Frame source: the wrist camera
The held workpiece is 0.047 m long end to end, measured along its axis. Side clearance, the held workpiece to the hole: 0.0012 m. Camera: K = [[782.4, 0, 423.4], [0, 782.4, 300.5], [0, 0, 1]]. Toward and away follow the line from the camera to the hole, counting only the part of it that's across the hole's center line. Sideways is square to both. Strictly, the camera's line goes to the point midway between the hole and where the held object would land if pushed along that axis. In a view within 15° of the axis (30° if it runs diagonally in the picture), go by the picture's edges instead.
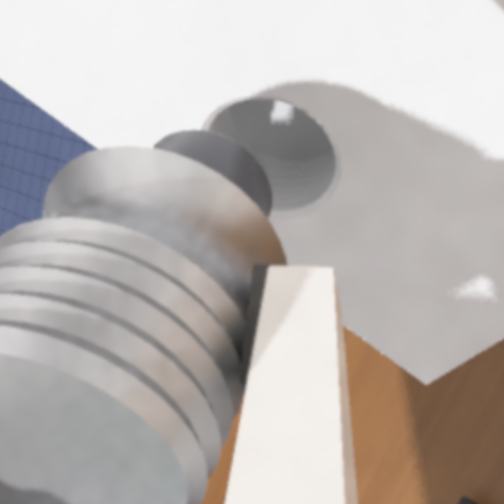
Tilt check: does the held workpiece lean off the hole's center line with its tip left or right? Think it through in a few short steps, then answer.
Tip at (211, 184)
30 mm back along its center line: (118, 333)
If it were straight, that would be at (141, 341)
The difference has a component of 24.0 px left
At about 9.67 px/mm, that's 24.0 / 9.67 = 2.5 mm
Its tail end leans asin(2.5 / 30) = 5° that way, so its tip points right
Answer: Right
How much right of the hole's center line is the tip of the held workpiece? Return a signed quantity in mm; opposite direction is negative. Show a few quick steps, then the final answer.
Tip at (211, 184), hole at (269, 161)
Gap along the axis ≈ 13.7 mm
Pushed straight in, it lands at (234, 133)
Its miss has a component of 43.3 px left
Scale that way ≈ 6.82 px/mm
Offset = 43.3 / 6.82 = 6.3 mm
Answer: -6.3
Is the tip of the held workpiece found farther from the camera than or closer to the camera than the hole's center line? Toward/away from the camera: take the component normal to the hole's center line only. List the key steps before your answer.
Tip at (211, 184), hole at (269, 161)
Gap along the axis ≈ 13.7 mm
Pushed straight in, it lands at (234, 133)
Its miss has a component of 11.9 px closer to the camera
Scale that way ≈ 5.41 px/mm
Offset = 11.9 / 5.41 = 2.2 mm
Answer: Closer
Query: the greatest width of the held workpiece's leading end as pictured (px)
128 px
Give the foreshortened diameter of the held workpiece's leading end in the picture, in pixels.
95 px
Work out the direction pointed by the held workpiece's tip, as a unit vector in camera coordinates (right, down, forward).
[0.13, -0.65, 0.75]
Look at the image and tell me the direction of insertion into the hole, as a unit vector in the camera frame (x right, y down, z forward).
[0.05, -0.68, 0.73]
